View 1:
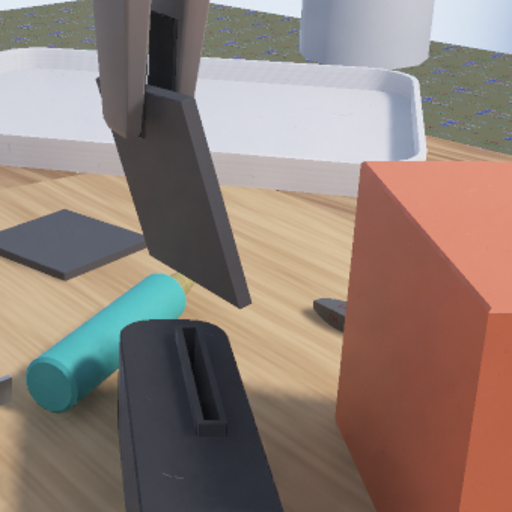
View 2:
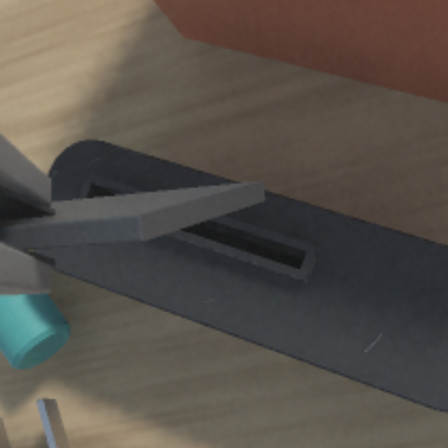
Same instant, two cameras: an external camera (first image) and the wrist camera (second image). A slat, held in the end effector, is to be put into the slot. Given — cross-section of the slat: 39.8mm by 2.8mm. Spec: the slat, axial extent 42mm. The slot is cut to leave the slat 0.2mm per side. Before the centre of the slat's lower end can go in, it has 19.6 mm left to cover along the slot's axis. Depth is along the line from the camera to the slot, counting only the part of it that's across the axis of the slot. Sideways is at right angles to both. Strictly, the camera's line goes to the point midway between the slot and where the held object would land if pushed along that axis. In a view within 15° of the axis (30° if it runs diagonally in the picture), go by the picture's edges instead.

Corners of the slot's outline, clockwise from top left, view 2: (91, 181), (307, 251), (300, 269), (85, 198)
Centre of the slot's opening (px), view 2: (191, 223)
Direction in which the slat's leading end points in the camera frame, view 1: [0.30, 0.90, 0.32]
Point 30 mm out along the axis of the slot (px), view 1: (206, 234)

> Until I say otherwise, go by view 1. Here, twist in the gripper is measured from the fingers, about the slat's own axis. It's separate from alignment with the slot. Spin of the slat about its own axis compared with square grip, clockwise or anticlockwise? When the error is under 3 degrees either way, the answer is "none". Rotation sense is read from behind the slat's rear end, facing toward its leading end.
none

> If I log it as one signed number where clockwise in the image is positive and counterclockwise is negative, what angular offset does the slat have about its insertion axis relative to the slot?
-21°

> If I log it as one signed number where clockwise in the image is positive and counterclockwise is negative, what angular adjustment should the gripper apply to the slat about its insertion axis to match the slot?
21°
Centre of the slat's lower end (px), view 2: (137, 202)
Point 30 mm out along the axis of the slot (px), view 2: (131, 185)
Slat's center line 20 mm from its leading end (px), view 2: (74, 218)

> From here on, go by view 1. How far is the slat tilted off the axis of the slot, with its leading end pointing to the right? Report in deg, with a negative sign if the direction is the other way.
18

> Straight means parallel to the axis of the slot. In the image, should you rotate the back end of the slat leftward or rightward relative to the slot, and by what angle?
Rightward, 18°
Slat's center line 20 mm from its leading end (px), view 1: (170, 189)
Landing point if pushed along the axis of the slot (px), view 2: (175, 225)
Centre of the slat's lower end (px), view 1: (197, 278)
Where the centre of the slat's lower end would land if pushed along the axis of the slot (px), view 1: (192, 364)
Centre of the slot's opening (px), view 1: (199, 370)
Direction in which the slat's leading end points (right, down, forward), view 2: [0.47, -0.28, 0.84]

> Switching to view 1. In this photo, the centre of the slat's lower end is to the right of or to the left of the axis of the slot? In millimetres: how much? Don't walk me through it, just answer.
1.4 mm left

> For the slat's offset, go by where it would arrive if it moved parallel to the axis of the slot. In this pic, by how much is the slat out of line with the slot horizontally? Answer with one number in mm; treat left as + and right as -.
+1.4 mm
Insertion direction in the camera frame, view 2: [0.38, 0.00, 0.92]
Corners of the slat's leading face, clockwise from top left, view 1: (149, 256), (160, 251), (252, 304), (239, 310)

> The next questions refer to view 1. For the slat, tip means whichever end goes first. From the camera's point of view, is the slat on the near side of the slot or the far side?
The far side.

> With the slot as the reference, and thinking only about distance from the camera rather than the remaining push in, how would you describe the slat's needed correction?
Closer to the camera
